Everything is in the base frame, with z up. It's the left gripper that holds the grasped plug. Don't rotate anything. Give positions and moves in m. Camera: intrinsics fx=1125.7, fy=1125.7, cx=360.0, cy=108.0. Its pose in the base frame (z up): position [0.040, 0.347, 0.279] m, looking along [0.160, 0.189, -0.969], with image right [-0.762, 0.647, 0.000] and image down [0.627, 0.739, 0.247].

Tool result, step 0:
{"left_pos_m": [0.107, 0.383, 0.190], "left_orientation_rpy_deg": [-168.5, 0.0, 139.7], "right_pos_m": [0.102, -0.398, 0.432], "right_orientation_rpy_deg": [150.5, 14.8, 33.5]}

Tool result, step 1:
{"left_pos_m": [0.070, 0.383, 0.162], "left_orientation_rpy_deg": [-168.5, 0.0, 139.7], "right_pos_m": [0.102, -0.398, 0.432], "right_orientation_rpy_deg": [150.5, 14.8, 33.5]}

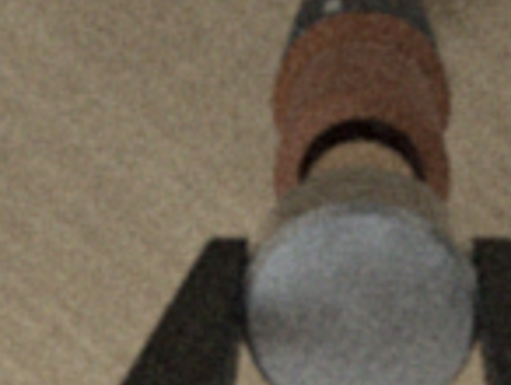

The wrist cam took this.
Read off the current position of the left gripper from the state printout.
[0.070, 0.383, 0.162]
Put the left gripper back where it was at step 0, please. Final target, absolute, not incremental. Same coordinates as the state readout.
[0.107, 0.383, 0.190]
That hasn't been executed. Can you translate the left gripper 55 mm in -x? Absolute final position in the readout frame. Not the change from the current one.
[0.015, 0.383, 0.162]
